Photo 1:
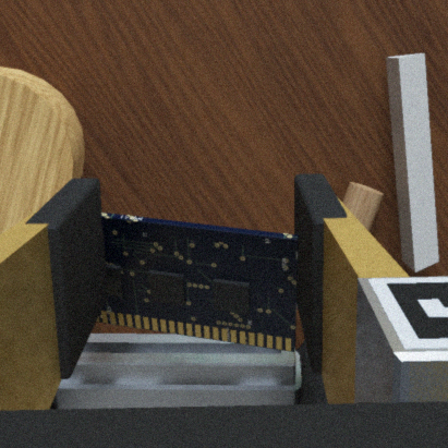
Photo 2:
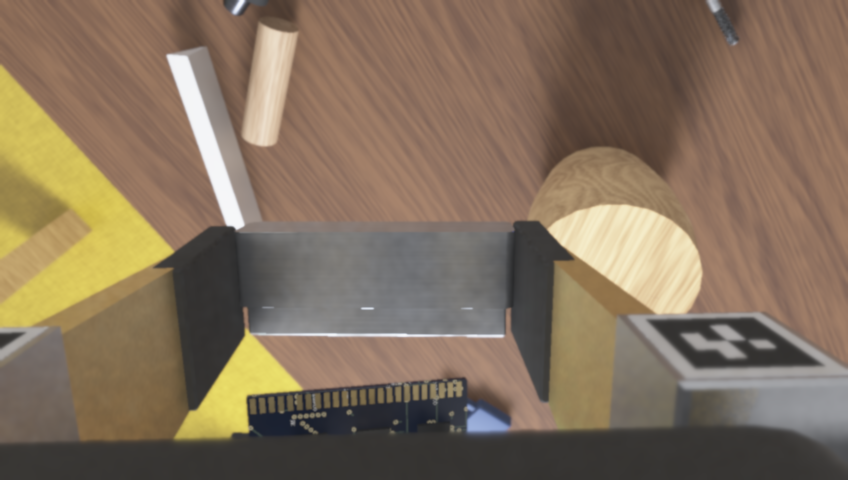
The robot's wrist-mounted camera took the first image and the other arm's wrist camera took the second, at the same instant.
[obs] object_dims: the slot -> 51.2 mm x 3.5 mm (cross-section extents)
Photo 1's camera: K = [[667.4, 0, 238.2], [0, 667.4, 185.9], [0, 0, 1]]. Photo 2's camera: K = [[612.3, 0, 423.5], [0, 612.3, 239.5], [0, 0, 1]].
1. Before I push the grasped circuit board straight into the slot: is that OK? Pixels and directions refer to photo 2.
Not yet. Turn the grasped circuit board 12° counterclockwise, as seen from its rear end. Shift the grasped circuit board 5 mm right and 6 mm away from the camera. Then guide it straight in.
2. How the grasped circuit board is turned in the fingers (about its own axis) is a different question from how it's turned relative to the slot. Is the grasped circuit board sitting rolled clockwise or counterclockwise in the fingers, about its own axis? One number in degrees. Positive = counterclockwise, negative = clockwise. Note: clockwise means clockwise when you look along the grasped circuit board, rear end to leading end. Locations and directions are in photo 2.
-14
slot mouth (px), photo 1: (174, 348)
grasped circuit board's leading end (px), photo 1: (185, 333)
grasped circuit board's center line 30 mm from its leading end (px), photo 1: (176, 223)
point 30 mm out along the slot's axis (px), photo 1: (165, 248)
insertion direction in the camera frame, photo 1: [0.01, 0.85, 0.53]
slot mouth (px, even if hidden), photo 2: (378, 328)
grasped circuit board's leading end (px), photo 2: (359, 386)
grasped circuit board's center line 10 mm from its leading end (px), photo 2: (360, 427)
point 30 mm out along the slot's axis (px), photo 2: (381, 446)
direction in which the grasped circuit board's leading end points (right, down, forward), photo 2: [-0.02, -0.98, -0.20]
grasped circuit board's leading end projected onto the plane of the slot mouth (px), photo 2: (357, 338)
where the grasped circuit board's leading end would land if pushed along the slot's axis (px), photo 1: (188, 369)
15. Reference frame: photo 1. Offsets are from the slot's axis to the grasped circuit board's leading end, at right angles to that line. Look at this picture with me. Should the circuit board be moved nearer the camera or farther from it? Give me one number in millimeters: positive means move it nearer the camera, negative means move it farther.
-7 mm
